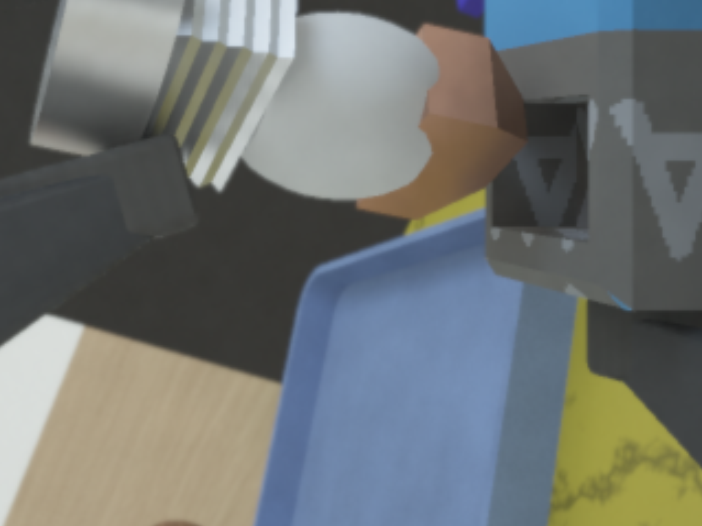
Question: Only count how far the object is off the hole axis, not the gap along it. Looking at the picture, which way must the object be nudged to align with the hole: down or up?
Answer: Down
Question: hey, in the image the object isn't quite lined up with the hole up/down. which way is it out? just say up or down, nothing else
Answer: up
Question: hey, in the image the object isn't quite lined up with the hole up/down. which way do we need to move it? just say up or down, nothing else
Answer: down
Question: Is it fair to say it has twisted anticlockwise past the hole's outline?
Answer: Yes
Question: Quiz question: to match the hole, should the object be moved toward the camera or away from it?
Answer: Toward it
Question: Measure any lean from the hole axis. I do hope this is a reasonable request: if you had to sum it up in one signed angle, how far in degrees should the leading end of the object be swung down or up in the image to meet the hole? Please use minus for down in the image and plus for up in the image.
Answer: +12°
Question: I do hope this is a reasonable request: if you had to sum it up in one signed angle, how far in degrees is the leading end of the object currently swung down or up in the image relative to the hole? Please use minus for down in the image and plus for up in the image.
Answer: -12°
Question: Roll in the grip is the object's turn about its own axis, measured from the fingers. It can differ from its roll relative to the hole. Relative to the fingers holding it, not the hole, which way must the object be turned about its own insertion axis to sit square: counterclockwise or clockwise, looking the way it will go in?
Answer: Clockwise
